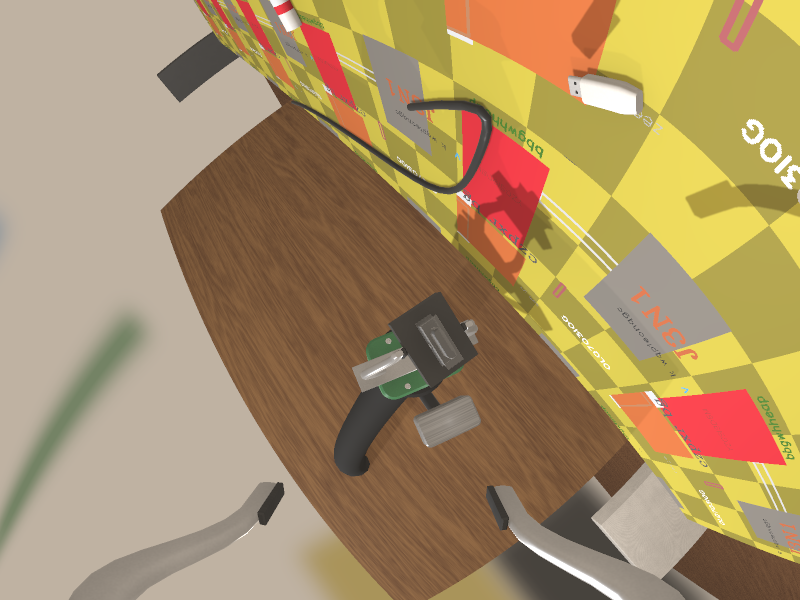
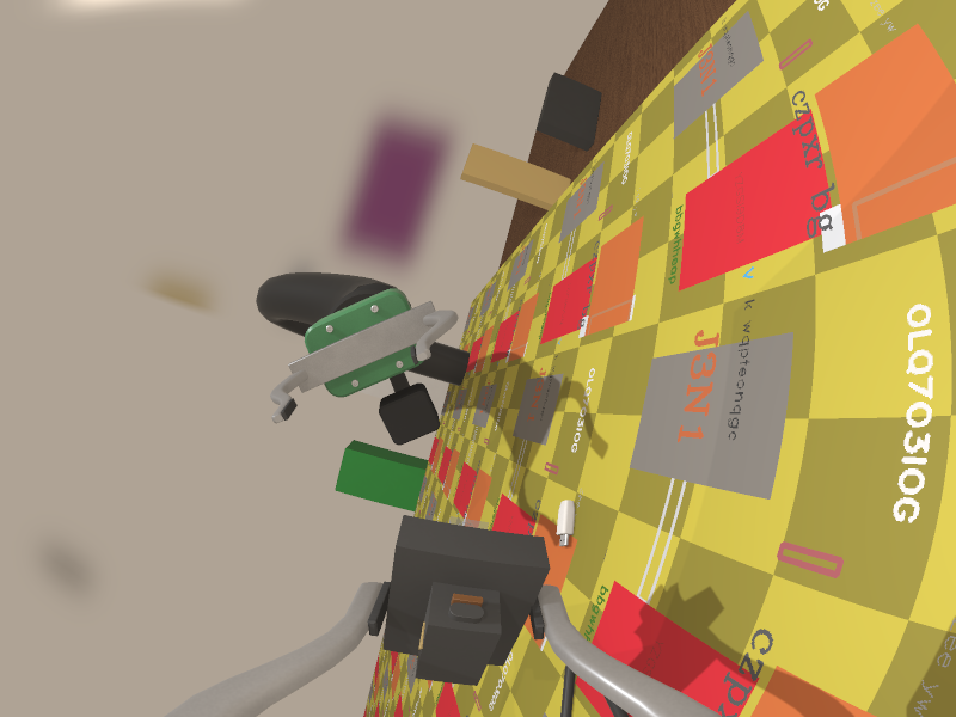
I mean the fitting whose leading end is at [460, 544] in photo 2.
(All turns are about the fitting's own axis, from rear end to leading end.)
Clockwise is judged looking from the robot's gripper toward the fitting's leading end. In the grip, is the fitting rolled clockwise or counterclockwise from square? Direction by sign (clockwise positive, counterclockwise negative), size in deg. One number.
12

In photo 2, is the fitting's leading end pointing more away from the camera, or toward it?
away

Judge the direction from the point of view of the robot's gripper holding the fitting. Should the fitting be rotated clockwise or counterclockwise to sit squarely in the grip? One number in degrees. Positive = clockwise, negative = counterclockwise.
-12

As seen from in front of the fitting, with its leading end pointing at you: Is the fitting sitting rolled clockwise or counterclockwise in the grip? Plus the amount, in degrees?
12° counterclockwise
